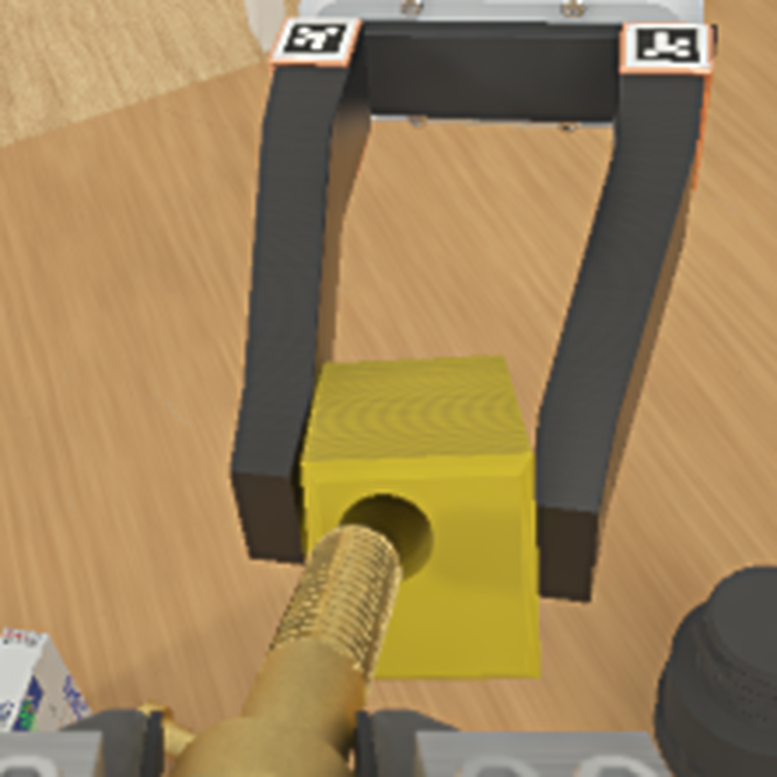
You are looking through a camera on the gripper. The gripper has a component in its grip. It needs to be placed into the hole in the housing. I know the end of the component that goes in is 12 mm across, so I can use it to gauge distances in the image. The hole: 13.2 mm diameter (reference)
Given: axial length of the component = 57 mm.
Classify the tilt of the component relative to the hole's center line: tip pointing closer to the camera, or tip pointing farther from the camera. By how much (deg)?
closer, 0.3°
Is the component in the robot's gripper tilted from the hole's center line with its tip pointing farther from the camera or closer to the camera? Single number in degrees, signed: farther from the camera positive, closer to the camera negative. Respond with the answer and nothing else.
-0.3
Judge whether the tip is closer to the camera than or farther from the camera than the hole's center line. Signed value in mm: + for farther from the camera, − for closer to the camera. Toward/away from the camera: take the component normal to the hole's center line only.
0
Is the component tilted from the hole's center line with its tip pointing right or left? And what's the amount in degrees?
right, 7.5°
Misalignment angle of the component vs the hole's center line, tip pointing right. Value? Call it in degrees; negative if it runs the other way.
7.5
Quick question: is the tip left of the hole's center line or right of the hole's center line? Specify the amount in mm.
left, 4 mm
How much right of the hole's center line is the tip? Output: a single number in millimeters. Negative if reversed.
-4
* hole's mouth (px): (384, 539)
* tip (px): (356, 566)
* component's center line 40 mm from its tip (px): (288, 754)
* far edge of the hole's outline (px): (382, 583)
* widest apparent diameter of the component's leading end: 91 px
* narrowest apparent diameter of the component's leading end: 80 px
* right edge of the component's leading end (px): (400, 572)
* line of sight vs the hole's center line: 25.4°
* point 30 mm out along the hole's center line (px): (381, 657)
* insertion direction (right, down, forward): [0.11, -0.22, 0.97]
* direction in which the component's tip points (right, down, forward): [0.24, -0.22, 0.95]
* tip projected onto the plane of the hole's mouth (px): (358, 535)
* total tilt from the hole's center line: 7.5°
